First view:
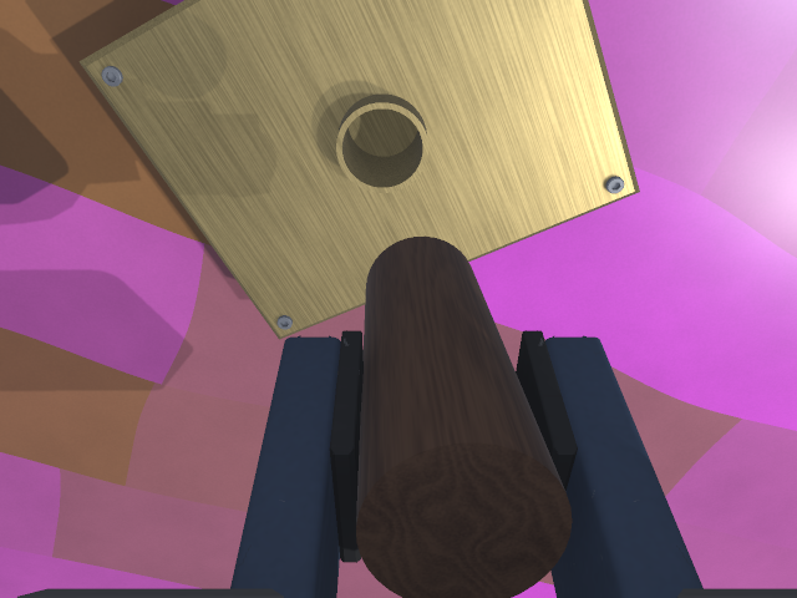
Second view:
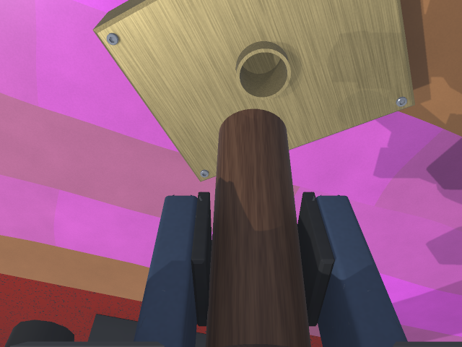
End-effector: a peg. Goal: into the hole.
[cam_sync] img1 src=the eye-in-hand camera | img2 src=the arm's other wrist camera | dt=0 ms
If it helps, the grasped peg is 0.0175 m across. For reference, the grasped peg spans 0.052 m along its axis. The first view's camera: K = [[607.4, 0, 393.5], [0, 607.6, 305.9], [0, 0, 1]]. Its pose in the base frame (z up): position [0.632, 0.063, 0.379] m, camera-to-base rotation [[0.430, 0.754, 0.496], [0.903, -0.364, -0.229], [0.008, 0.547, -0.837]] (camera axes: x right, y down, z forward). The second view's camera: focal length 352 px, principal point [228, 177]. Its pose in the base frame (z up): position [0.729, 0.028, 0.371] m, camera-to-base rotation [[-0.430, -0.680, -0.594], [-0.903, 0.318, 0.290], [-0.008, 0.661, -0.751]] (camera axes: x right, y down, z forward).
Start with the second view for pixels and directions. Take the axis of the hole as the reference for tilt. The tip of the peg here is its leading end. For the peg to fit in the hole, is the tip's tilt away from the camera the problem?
No
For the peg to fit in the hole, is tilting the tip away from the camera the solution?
Yes
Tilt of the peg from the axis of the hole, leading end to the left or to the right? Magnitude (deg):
Right, 3 deg
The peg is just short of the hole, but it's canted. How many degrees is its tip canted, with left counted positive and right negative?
-3°
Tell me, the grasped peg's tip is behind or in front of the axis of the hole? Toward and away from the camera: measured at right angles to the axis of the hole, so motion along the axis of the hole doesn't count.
In front
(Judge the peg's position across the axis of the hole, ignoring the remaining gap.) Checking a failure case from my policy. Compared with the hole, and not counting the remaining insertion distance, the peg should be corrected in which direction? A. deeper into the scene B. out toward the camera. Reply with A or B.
A
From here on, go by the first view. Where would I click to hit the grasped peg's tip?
[420, 288]
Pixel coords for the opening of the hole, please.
[382, 149]
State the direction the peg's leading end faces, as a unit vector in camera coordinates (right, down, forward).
[-0.03, -0.40, 0.92]
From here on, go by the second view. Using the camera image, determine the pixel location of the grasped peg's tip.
[252, 135]
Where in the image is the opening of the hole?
[263, 75]
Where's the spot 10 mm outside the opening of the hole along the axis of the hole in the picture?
[265, 88]
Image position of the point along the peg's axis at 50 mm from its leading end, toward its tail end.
[257, 342]
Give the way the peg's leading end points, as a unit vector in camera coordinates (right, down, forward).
[0.03, -0.77, 0.63]
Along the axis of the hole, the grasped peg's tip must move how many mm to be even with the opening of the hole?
48.5 mm
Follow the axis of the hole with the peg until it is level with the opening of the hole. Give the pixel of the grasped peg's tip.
[246, 58]
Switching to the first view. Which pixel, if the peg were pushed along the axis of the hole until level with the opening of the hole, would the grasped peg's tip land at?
[411, 177]
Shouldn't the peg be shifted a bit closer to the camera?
Yes
